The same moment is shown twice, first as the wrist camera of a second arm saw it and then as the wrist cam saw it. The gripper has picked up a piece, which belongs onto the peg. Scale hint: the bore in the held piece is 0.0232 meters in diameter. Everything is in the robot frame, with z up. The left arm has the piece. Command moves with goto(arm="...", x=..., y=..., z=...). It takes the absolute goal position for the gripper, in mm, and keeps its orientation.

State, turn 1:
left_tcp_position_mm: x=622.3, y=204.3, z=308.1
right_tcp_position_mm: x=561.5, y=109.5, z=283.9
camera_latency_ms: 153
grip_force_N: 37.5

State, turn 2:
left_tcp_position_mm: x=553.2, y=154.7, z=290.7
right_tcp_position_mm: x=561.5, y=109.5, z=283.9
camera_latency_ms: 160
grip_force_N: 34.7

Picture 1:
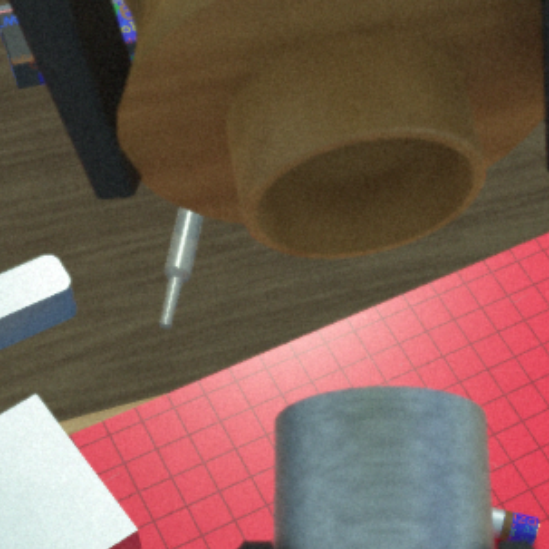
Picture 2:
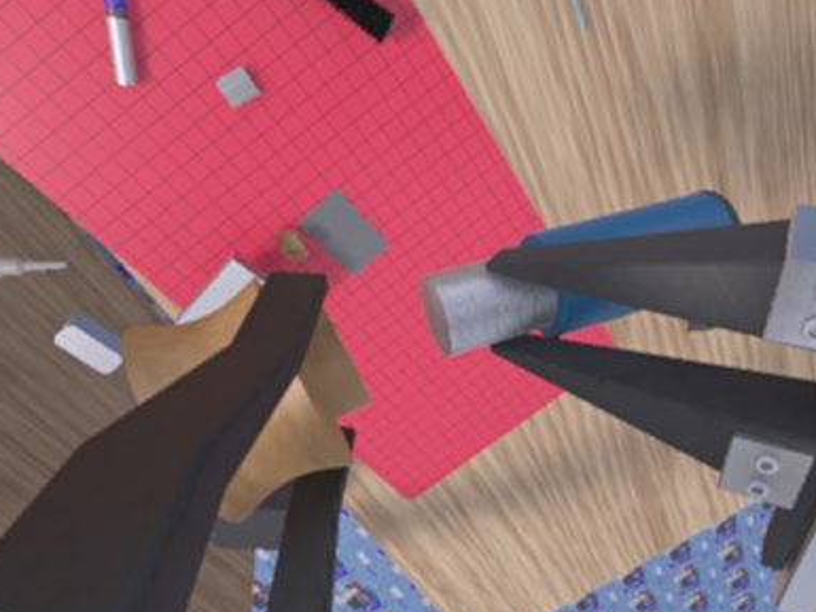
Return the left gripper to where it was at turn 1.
goto(arm="left", x=622.3, y=204.3, z=308.1)
